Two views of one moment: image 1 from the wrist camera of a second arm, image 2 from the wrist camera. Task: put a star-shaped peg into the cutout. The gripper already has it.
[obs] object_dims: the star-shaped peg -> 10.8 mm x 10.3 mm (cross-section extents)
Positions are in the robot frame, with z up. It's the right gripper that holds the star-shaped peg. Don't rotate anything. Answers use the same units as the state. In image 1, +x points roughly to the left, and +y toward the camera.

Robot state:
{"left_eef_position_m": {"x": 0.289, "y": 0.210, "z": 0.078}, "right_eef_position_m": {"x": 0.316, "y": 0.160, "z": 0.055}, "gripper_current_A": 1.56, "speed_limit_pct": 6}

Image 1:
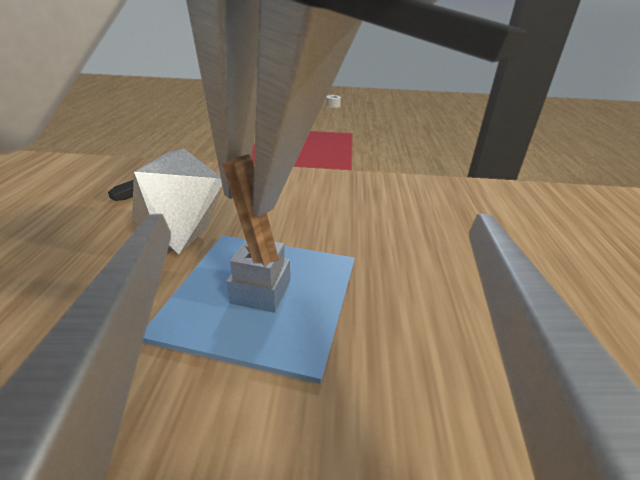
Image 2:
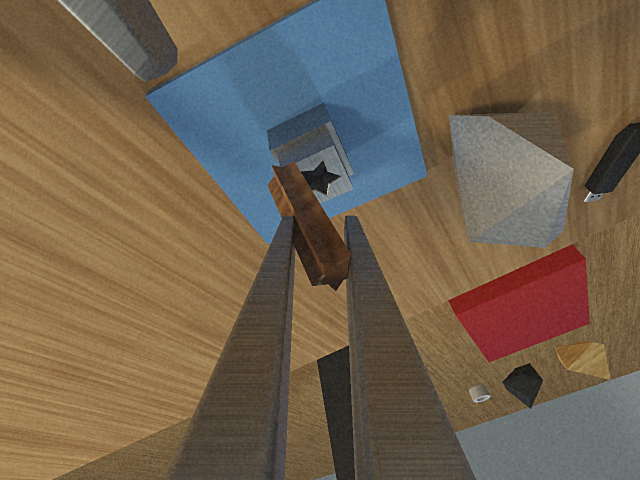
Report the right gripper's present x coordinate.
0.316
